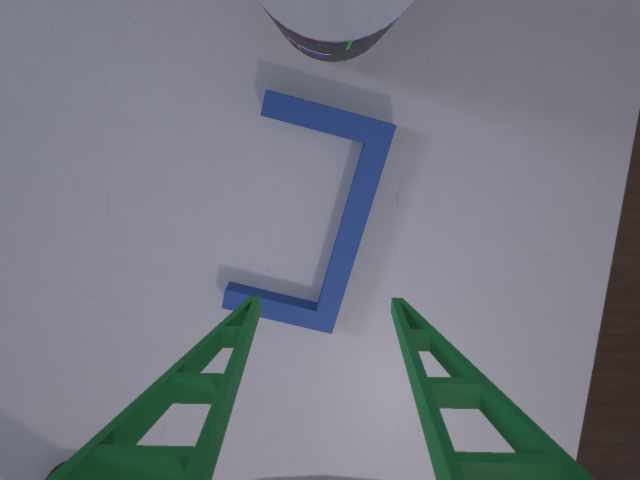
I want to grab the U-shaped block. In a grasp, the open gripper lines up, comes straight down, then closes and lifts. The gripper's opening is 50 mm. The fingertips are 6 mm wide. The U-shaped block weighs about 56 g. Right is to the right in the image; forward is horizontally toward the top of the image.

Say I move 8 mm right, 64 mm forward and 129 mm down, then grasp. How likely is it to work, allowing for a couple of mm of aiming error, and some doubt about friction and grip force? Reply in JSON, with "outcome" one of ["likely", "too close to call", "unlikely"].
{"outcome": "unlikely"}

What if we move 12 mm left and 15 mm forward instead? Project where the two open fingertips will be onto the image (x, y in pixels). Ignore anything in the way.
[228, 267] and [361, 269]

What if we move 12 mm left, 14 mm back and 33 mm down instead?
[247, 296] and [353, 297]

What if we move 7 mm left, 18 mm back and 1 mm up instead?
[245, 342] and [371, 344]

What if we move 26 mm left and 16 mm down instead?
[206, 283] and [324, 285]

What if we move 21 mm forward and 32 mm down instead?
[270, 225] and [383, 227]

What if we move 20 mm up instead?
[252, 330] and [399, 332]
